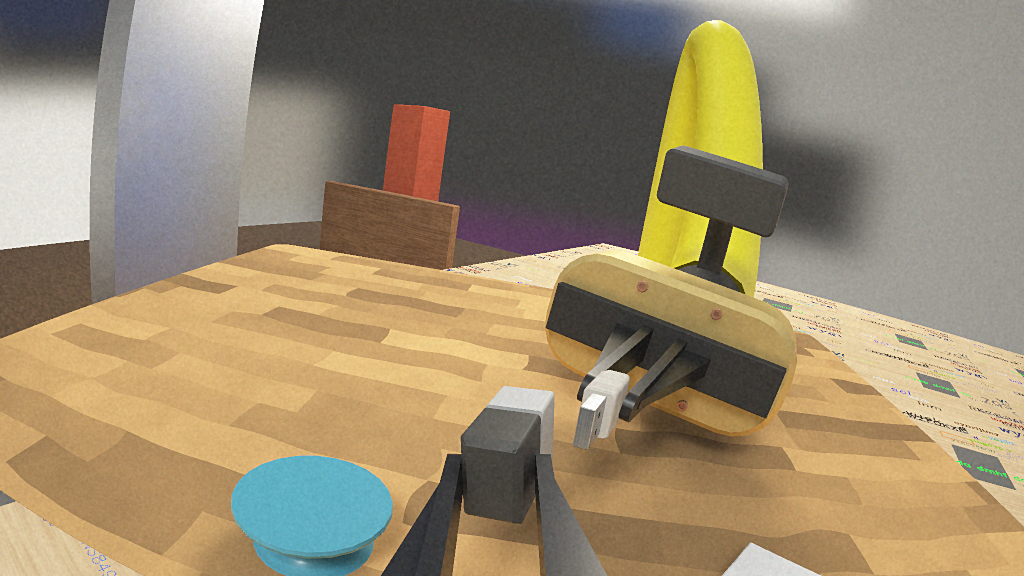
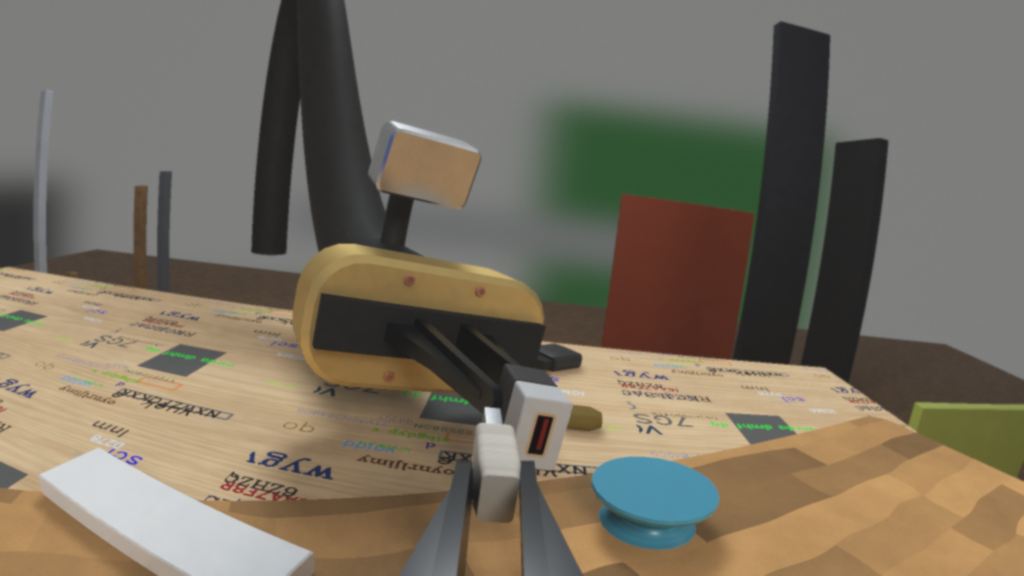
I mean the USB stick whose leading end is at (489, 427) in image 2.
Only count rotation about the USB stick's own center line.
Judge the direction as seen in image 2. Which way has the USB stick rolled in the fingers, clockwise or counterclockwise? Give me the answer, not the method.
Clockwise
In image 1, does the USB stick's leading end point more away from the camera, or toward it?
Toward
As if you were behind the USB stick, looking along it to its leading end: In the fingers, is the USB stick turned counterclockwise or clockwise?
Clockwise
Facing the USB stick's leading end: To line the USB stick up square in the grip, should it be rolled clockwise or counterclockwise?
Clockwise
